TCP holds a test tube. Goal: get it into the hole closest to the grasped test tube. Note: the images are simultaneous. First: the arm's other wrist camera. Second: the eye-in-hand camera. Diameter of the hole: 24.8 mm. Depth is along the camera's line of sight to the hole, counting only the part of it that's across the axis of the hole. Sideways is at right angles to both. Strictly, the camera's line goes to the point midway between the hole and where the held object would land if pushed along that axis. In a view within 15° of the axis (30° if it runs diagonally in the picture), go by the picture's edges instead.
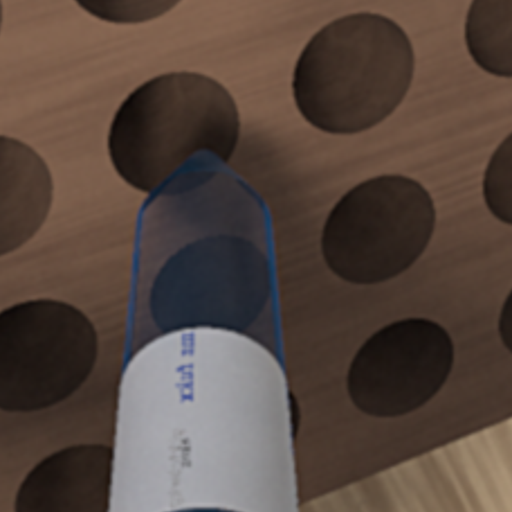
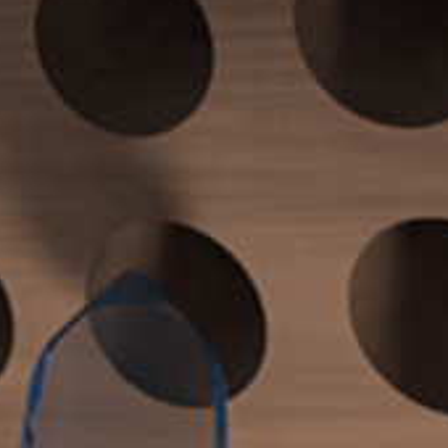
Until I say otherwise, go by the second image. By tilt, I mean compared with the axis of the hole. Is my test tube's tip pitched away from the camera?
Yes.

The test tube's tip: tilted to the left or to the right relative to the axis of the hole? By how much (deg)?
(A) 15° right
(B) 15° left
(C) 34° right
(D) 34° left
B

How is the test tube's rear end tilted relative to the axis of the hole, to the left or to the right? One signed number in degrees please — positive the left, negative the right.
-15

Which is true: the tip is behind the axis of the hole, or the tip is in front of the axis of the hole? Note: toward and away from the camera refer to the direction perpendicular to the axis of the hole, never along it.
In front

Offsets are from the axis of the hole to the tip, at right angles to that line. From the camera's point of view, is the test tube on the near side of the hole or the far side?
The near side.

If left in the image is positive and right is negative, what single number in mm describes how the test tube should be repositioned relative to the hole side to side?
-6 mm

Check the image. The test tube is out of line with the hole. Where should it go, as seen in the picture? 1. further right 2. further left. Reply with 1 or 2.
1
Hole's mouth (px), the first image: (174, 134)
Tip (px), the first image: (203, 163)
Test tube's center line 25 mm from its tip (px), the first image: (203, 246)
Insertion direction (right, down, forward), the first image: [-0.30, -0.33, 0.90]
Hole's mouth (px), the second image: (174, 314)
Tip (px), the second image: (133, 291)
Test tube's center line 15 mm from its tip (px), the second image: (128, 370)
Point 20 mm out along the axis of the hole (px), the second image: (122, 426)
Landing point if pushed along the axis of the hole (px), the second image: (142, 273)
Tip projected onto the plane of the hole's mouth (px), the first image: (197, 153)
